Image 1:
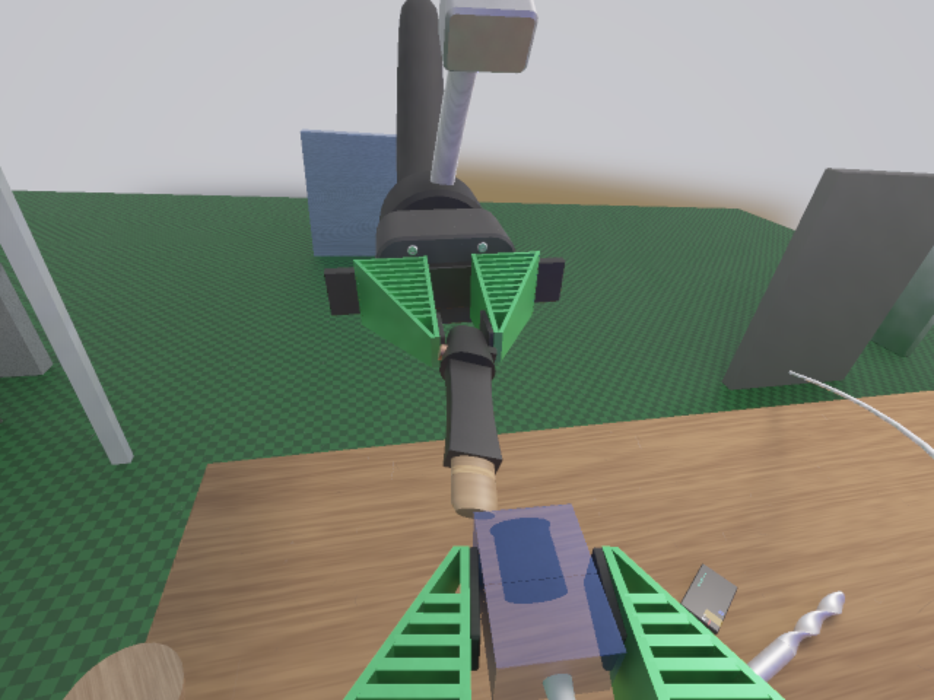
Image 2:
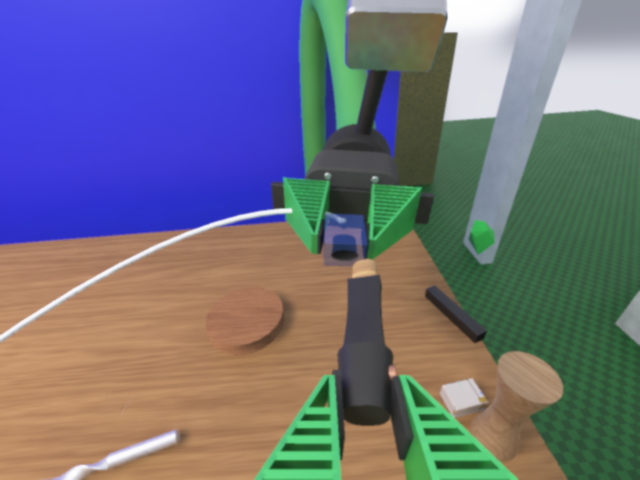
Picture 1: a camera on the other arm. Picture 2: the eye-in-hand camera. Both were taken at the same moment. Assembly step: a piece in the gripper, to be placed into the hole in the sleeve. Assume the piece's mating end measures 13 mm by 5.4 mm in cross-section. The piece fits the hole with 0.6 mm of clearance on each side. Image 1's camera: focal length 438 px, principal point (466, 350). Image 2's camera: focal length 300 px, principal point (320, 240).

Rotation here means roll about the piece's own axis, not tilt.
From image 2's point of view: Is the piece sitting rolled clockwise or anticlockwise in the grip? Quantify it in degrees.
Anticlockwise, 15.9°

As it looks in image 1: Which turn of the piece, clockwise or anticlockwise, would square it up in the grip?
Anticlockwise
